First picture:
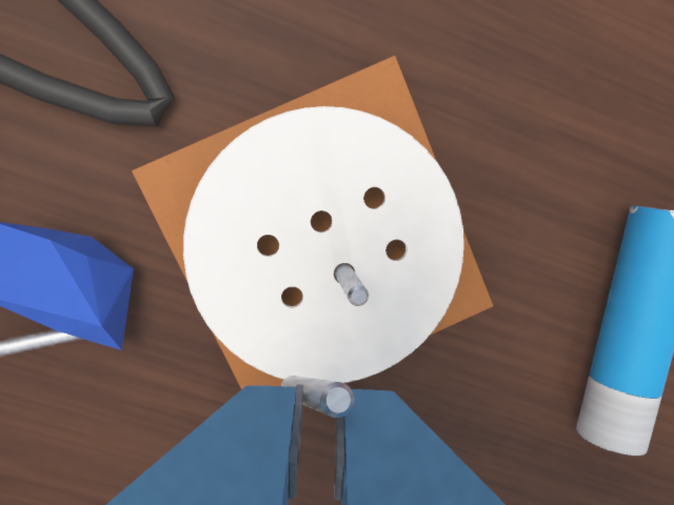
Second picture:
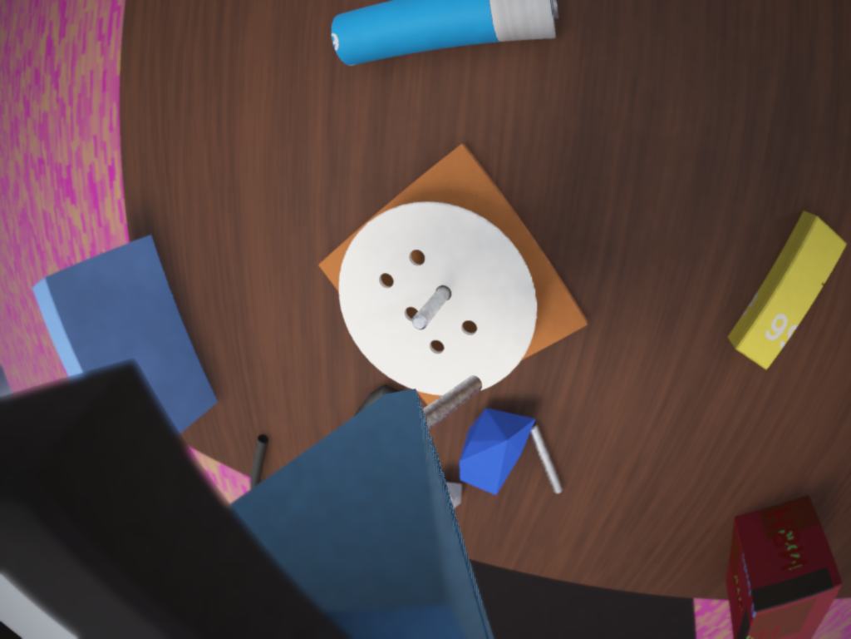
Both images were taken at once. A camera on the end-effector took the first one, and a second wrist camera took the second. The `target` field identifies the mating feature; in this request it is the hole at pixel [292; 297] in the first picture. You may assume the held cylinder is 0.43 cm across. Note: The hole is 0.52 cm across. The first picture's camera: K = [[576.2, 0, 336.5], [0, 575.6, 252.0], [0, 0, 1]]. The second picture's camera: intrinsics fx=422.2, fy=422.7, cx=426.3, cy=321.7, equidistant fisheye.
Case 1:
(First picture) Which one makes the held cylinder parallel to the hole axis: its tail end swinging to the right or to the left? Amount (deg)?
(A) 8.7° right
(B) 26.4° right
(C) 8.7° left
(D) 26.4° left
C

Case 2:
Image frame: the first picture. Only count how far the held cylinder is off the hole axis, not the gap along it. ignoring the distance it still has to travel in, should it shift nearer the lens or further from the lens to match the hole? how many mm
nearer the lens, 9.1 mm

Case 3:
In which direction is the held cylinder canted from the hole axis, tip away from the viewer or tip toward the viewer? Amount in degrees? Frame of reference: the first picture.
19.1° away

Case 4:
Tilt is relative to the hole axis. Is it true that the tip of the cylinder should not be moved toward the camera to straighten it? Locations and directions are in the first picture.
No

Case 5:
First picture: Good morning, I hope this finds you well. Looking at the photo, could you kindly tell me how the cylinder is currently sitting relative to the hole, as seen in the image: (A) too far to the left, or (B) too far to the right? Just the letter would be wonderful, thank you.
A

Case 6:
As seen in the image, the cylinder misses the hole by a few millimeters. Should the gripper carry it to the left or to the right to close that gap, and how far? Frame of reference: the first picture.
To the right, 2.0 mm
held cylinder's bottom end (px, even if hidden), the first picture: (292, 387)
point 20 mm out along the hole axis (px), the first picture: (295, 320)
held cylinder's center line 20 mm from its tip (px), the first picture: (311, 392)
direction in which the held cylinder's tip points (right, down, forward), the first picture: [-0.22, 0.18, 0.96]
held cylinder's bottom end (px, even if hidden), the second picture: (476, 382)
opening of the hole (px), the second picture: (469, 327)
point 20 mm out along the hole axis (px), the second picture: (452, 358)
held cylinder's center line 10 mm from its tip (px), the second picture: (452, 400)
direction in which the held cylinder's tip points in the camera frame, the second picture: [0.63, -0.30, 0.71]
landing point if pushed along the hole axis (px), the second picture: (498, 327)
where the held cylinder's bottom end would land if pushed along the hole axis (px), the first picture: (287, 335)
